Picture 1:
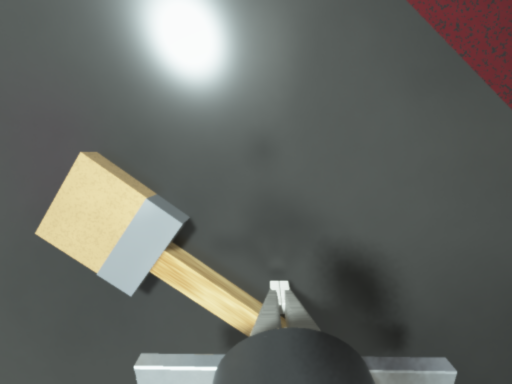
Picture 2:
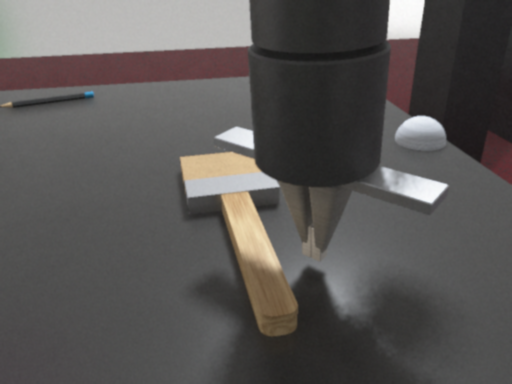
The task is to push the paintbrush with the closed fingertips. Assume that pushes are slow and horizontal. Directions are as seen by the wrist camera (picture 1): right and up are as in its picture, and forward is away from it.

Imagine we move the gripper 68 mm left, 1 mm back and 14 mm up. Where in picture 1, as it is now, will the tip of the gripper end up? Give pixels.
(175, 264)

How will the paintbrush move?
It slides, and turns clockwise by about 10° (seen from above).

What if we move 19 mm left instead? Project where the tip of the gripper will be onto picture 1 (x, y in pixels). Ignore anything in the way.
(251, 285)
